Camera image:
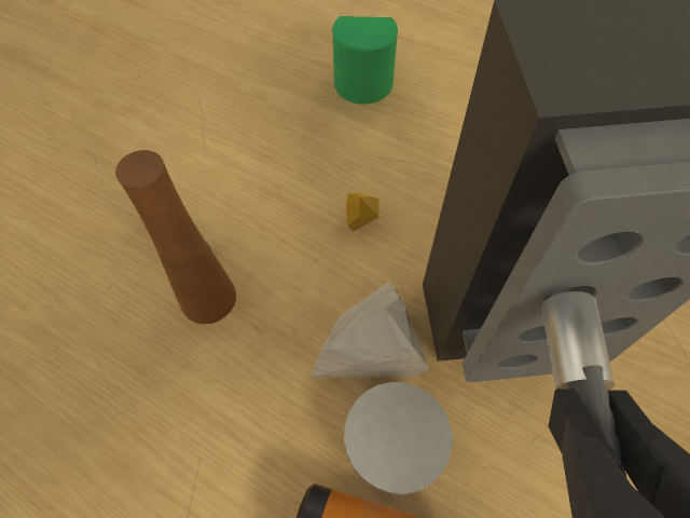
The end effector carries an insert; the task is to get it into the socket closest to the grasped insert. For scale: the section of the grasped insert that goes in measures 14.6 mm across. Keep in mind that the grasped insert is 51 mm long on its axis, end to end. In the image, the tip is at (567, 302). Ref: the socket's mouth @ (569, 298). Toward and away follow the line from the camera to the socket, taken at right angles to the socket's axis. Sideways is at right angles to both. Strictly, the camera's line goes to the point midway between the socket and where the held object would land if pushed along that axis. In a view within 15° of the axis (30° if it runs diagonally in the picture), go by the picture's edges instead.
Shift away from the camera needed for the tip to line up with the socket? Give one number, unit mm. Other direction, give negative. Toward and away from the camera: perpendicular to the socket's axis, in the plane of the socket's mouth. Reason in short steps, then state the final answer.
Tip at (567, 302), socket at (569, 298)
Gap along the axis ≈ 3.3 mm
Pushed straight in, it lands at (564, 292)
Its miss has a component of 7.3 px towards the camera
Scale that way ≈ 1.26 px/mm
Offset = 7.3 / 1.26 = 5.8 mm
=> 5.8

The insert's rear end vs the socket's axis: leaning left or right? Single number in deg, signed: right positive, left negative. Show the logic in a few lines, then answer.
Tip at (567, 302)
20 mm back along its center line: (581, 369)
If it were straight, that would be at (590, 369)
The difference has a component of 9.1 px left
At about 3.97 px/mm, that's 9.1 / 3.97 = 2.3 mm
Its rear end leans asin(2.3 / 20) = 7° that way, so its tip points right
=> -7

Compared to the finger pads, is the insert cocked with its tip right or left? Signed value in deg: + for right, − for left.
0

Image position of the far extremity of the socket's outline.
(572, 306)

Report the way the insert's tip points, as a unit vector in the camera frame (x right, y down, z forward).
[0.03, -0.87, 0.50]

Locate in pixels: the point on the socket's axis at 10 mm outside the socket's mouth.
(579, 329)
